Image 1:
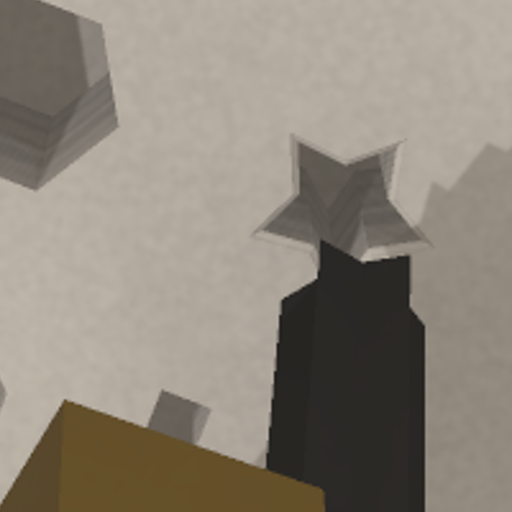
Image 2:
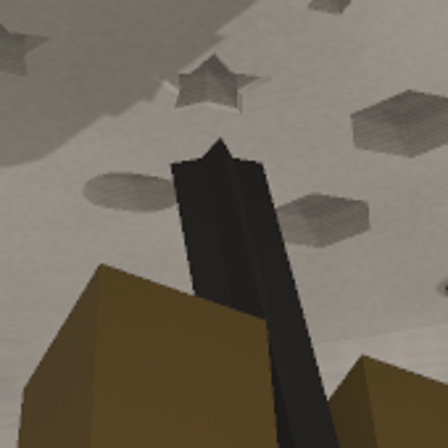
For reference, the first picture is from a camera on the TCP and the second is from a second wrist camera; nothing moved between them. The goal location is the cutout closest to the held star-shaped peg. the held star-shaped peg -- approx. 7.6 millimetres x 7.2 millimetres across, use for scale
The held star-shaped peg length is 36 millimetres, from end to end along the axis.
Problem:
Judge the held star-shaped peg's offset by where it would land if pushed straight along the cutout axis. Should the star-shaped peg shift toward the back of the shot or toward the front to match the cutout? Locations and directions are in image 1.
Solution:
Toward the front
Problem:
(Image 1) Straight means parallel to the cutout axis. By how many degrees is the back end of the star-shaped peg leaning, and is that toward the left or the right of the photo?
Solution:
8°, toward the left.
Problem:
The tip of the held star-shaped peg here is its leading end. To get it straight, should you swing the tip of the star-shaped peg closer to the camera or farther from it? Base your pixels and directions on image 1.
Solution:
farther
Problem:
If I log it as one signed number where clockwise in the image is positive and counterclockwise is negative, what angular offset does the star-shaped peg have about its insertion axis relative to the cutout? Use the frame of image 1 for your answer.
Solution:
5°
